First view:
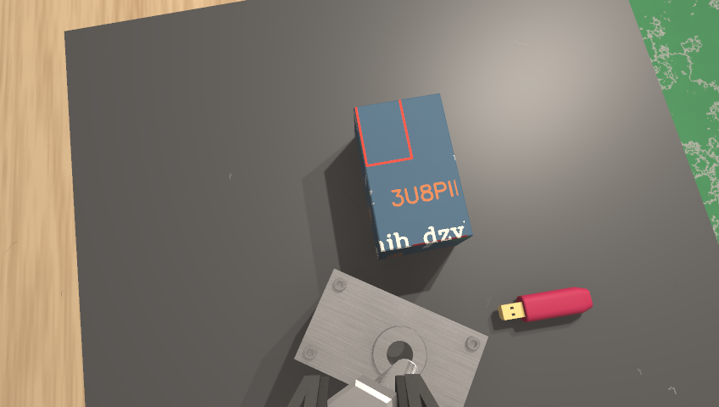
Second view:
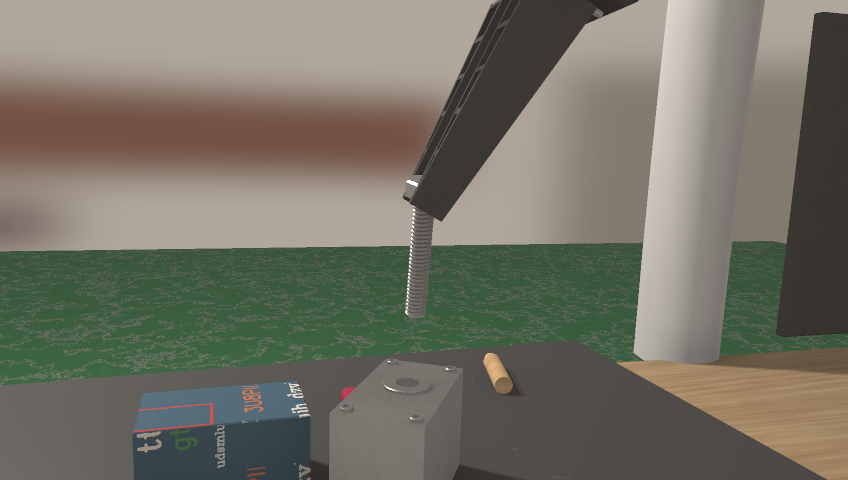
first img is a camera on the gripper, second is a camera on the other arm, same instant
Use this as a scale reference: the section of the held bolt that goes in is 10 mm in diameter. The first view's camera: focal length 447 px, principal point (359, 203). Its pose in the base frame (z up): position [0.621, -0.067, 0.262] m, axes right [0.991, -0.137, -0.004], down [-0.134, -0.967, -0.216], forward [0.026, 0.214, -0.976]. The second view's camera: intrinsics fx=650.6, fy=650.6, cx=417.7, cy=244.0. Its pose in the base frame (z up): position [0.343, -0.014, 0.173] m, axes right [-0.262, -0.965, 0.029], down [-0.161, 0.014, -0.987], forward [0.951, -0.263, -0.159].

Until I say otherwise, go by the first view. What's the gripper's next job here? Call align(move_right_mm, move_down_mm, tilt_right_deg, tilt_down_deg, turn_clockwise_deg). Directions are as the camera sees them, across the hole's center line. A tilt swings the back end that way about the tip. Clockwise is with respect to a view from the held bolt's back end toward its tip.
align(1.0, -2.5, 14, -1, 0)
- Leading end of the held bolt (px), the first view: (405, 372)
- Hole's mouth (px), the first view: (399, 354)
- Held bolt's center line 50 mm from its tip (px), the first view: (375, 405)
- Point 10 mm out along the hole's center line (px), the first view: (401, 357)
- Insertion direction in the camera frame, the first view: [0.00, 0.22, 0.98]
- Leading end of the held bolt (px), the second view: (415, 313)
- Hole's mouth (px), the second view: (407, 382)
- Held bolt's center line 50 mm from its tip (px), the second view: (423, 215)
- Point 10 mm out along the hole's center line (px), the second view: (408, 362)
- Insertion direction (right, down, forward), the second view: [-0.03, 0.99, 0.16]
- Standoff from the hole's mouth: 35.0 mm
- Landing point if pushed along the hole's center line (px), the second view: (413, 383)
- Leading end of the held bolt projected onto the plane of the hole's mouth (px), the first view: (397, 360)
